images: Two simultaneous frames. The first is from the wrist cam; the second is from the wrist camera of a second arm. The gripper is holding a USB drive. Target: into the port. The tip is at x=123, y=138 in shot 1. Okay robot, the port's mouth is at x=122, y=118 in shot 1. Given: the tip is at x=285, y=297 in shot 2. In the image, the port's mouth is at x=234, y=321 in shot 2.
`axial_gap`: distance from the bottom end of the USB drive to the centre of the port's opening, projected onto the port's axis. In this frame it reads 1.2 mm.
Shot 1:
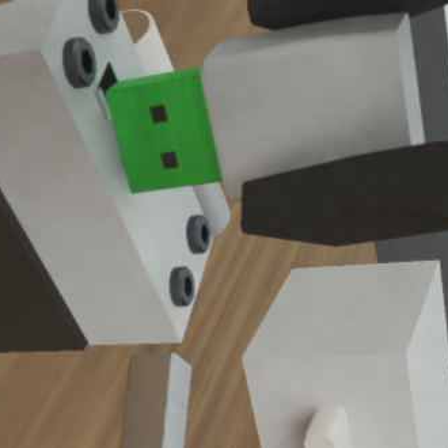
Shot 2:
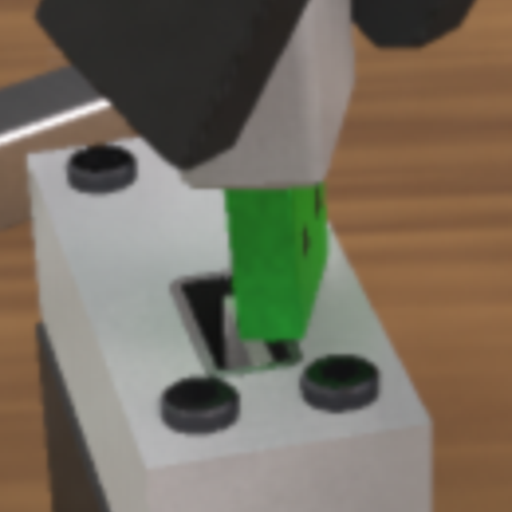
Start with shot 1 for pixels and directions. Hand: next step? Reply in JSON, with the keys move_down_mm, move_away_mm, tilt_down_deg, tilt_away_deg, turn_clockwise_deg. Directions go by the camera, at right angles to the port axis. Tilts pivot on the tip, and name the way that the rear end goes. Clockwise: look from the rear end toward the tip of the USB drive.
{"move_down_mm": -2.2, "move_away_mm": 2.8, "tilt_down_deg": 2, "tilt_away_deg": -3, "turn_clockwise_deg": -22}
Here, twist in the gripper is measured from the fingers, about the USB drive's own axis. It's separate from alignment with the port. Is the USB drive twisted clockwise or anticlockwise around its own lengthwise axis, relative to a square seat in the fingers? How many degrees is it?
31.7° anticlockwise
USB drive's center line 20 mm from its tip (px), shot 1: x=295, y=111
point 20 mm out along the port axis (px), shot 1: x=288, y=96
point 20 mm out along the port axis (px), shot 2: x=222, y=42
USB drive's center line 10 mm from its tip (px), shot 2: x=272, y=162
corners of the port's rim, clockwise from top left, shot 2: x=178, y=283, x=251, y=272, x=292, y=360, x=217, y=372
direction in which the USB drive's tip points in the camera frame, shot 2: [0.13, 0.74, 0.66]
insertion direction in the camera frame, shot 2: [0.07, 0.75, 0.66]
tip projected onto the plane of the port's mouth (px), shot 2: x=285, y=313
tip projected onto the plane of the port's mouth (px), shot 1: x=114, y=139
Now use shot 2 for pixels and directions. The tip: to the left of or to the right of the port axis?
right
